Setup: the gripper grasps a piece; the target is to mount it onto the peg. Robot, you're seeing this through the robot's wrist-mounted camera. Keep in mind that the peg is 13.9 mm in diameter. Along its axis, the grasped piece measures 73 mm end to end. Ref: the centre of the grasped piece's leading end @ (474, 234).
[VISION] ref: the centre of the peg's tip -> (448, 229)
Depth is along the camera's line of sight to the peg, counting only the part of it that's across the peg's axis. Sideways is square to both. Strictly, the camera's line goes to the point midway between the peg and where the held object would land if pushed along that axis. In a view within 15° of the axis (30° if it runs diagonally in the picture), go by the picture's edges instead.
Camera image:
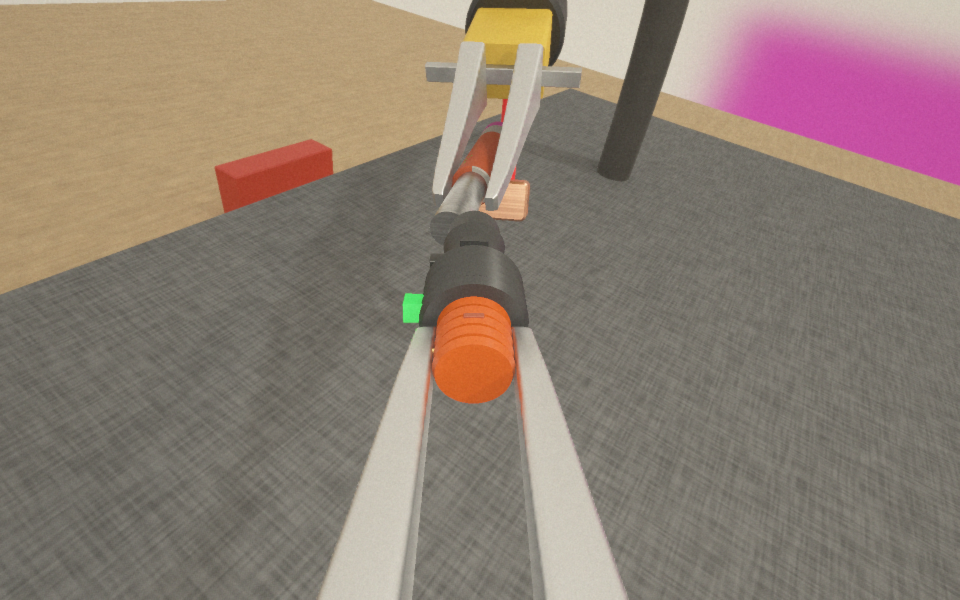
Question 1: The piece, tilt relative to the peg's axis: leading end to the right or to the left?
Left
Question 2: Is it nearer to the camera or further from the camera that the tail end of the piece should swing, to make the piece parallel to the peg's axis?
Further
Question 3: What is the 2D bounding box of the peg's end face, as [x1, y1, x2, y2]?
[429, 211, 467, 247]
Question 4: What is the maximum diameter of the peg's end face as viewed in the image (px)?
39 px
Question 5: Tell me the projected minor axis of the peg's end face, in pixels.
34 px
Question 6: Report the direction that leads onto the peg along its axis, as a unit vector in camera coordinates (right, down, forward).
[0.16, -0.53, 0.83]
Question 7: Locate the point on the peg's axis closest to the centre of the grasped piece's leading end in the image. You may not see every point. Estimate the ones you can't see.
(447, 231)
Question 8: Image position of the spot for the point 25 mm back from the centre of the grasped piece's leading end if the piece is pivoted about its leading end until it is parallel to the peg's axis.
(459, 268)
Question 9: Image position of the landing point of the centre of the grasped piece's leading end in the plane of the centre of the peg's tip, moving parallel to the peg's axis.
(475, 232)
